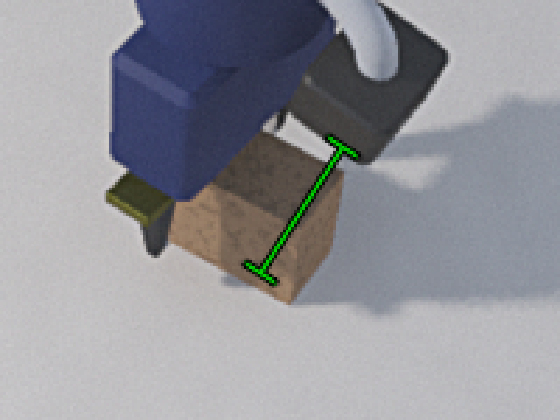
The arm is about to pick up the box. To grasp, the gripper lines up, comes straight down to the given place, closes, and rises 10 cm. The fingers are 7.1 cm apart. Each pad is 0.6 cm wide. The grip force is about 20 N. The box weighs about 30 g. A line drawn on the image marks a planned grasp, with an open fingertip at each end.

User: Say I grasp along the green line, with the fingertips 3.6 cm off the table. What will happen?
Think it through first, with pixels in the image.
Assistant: Open fingertips: (260, 273) and (342, 147)
Way in: clear.
The fingers overlap it by 1.6 cm from their tips.
Width at the pads: 3.3 cm
Once gripped, the pads press on it head-on.
Weight: about 30 g
Center of mass: (243, 201), 2.4 cm horizontally from the middle of where it's gripped
The pads can hold that.
Answer: It's held firmly, and lifts cleanly.
